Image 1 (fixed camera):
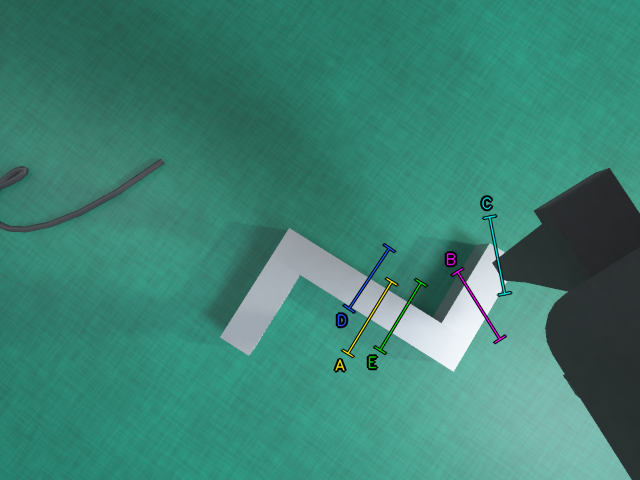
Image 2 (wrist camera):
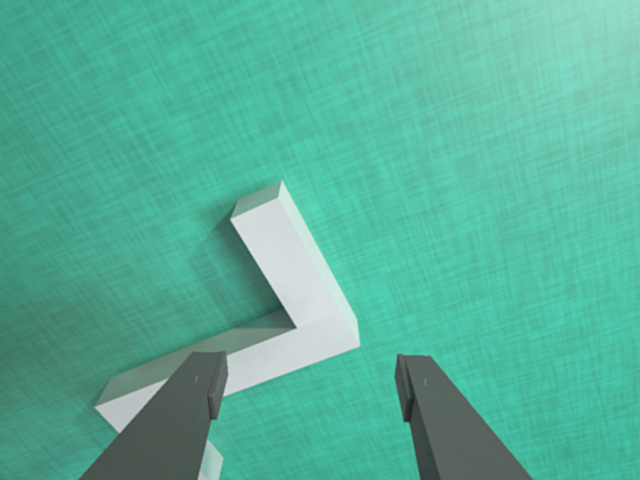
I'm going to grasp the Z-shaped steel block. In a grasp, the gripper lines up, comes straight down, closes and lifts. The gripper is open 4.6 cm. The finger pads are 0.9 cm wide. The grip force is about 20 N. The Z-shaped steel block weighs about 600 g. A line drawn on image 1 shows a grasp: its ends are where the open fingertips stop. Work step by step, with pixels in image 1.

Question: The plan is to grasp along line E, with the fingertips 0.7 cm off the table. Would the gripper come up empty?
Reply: Open fingertips: [380, 350] and [420, 282]
Way in: clear.
The fingers overlap it by 1.1 cm from their tips.
Width at the pads: 1.8 cm
Once gripped, the pads press on it head-on.
Weight: about 600 g
Center of mass: [368, 297], 2.2 cm horizontally from the middle of where it's gripped
The pads can hold that.
Answer: No
